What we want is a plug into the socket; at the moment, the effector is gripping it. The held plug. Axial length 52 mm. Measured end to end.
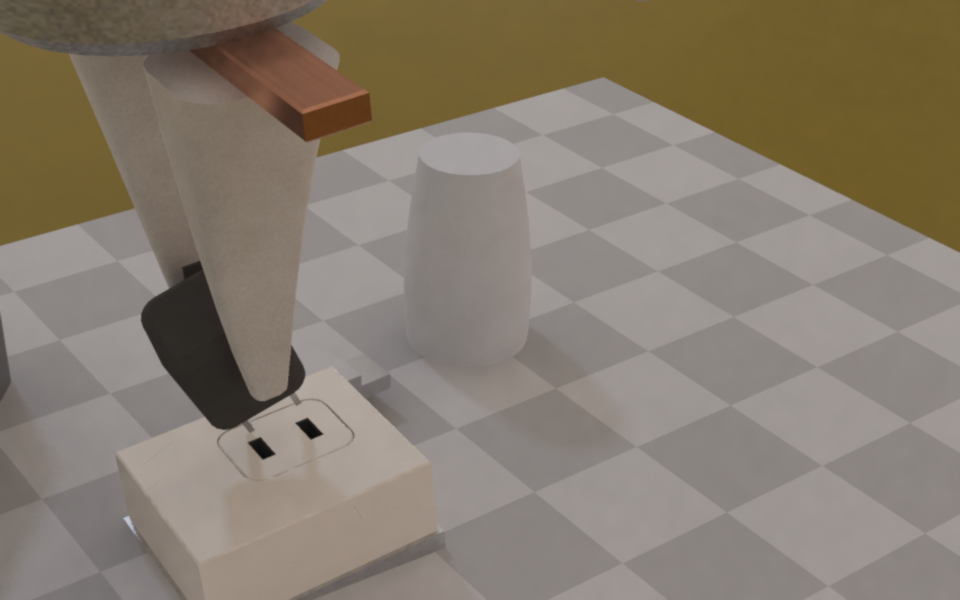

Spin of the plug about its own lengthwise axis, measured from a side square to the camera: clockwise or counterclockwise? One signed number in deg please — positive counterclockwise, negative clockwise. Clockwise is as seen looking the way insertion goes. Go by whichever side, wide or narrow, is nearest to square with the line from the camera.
-7

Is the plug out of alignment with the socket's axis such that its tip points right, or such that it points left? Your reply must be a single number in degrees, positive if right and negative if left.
13

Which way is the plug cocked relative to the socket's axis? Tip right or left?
Right

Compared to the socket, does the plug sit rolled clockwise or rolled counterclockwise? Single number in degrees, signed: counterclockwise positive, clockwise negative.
-7

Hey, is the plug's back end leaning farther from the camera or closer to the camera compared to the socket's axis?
Closer

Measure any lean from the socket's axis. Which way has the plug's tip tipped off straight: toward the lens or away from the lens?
Away from the lens, by 27°.

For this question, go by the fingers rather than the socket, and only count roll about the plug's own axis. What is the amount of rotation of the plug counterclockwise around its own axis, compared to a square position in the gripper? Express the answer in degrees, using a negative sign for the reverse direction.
-11

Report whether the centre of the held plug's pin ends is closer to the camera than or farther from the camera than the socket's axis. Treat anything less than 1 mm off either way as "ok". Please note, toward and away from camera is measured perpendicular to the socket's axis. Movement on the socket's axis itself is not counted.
Farther

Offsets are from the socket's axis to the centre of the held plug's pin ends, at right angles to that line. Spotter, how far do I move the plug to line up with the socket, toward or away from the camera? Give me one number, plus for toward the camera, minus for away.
+6.2 mm

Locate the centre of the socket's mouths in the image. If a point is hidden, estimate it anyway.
[285, 438]

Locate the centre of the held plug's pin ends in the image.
[270, 408]

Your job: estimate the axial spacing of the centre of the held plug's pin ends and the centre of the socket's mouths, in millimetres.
4.8 mm

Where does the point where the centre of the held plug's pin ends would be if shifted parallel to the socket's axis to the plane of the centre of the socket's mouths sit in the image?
[273, 424]
